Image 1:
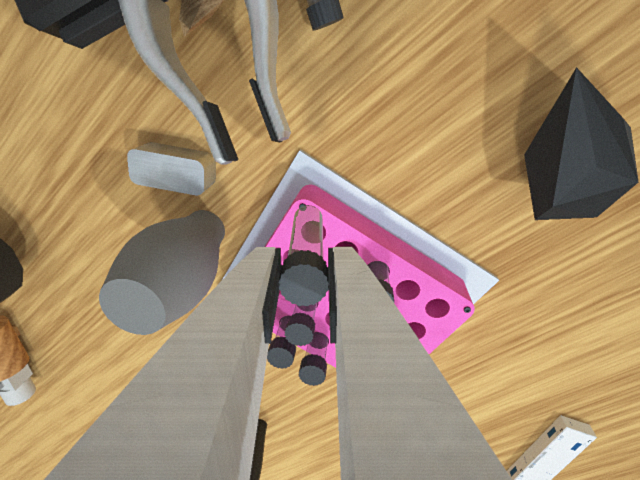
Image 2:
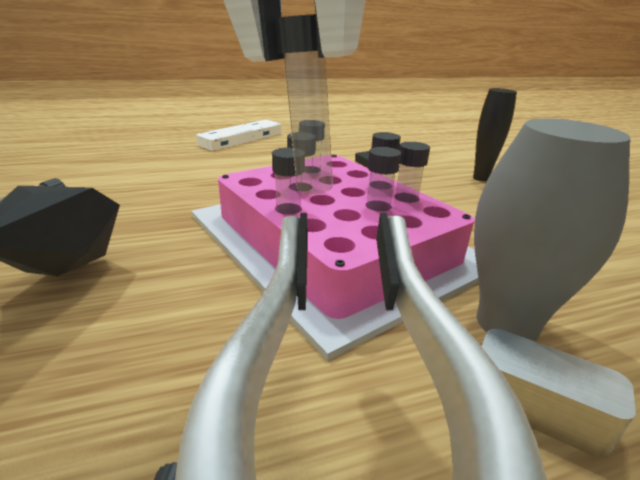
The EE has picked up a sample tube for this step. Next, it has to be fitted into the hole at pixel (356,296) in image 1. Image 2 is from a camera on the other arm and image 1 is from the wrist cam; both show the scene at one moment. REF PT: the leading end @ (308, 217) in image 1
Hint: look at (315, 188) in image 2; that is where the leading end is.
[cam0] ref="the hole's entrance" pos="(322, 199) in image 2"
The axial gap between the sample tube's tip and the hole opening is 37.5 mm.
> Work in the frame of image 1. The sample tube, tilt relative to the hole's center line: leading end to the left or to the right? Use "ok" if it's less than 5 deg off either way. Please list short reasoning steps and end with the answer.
Leading end at (308, 217)
50 mm back along its center line: (304, 274)
If it were straight, that would be at (287, 273)
The difference has a component of 16.7 px to the right
At about 2.78 px/mm, that's 16.7 / 2.78 = 6.0 mm
Its rear end leans asin(6.0 / 50) = 7° that way, so its leading end points to the left
So: left
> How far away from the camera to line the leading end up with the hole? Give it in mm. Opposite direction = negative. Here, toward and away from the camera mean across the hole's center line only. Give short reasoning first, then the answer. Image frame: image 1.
Image 1: leading end at (308, 217), hole at (356, 296)
Image 2: leading end at (315, 188), hole at (322, 199)
Let g be the gap along the axis, d the offset away from image 1's camera, and s the offset to the right in image 1
s ≈ -32.7 mm
In image 1 it looks -35.3 mm out along the axis: 0.58 g + 0.81 d + 0.09 s = -35.3
In image 2 it looks 4.2 mm out along the axis: 0.91 g + 0.36 d + 0.19 s = 4.2
Solving: g = 38.0 mm, d = -67.2 mm
So: 67.2
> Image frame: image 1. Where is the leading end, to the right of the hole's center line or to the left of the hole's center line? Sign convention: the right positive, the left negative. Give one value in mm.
-32.7
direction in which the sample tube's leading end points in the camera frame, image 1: [0.00, -0.46, 0.89]
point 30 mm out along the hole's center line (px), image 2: (324, 149)
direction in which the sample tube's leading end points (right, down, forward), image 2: [0.07, 0.89, 0.45]
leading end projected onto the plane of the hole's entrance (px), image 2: (312, 270)
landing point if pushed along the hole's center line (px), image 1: (318, 191)
